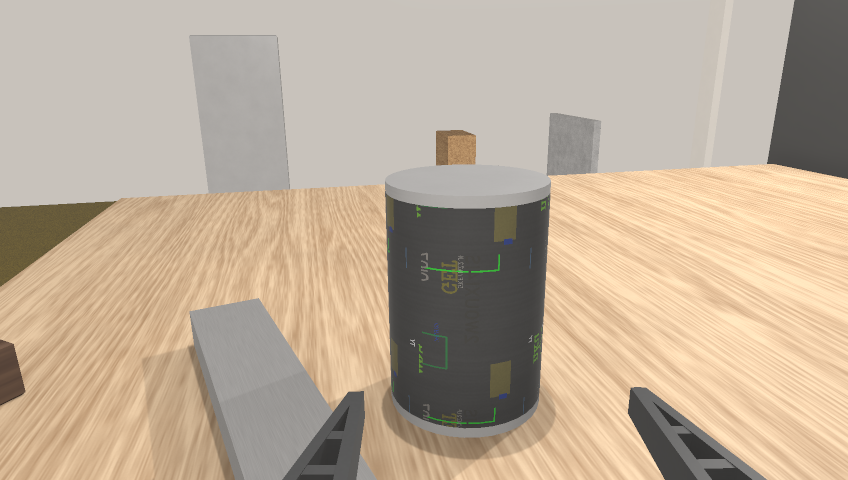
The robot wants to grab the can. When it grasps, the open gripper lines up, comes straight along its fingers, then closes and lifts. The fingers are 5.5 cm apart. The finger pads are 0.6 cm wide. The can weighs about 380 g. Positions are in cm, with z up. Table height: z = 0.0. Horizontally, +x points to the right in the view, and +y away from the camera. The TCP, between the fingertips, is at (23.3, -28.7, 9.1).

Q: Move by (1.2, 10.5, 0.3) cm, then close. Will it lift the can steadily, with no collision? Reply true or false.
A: false

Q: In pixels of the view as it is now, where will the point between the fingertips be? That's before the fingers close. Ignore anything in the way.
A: (493, 239)

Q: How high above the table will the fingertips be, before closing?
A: 9.4 cm
